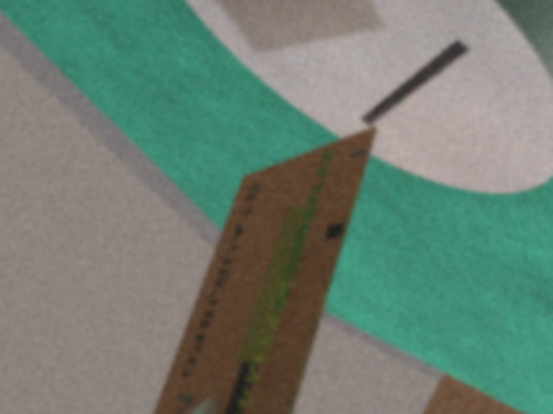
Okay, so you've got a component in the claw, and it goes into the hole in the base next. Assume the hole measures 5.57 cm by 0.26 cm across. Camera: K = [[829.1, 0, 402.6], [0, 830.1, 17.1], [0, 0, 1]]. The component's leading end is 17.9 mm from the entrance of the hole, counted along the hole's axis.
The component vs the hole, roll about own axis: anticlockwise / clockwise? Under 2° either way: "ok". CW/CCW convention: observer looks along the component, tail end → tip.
Clockwise
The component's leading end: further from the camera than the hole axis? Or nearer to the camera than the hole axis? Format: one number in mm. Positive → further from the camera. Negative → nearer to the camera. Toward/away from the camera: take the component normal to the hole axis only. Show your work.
Tip at [302, 154], hole at [405, 89]
Gap along the axis ≈ 17.9 mm
Pushed straight in, it lands at [351, 85]
Its miss has a component of 28.3 px further from the camera
Scale that way ≈ 1.96 px/mm
Offset = 28.3 / 1.96 = 14.4 mm
Answer: 14.4
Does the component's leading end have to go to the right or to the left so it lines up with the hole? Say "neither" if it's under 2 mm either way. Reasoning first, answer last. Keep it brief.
Tip at [302, 154], hole at [405, 89]
Gap along the axis ≈ 17.9 mm
Pushed straight in, it lands at [351, 85]
Its miss has a component of 46.2 px to the left
Scale that way ≈ 5.02 px/mm
Offset = 46.2 / 5.02 = 9.2 mm
Answer: Right
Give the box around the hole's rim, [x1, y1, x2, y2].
[359, 39, 469, 125]
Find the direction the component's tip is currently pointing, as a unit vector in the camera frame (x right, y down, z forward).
[0.25, -0.82, 0.51]
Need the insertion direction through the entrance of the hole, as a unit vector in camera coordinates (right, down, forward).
[0.52, -0.72, 0.47]
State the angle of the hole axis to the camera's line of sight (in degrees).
66°
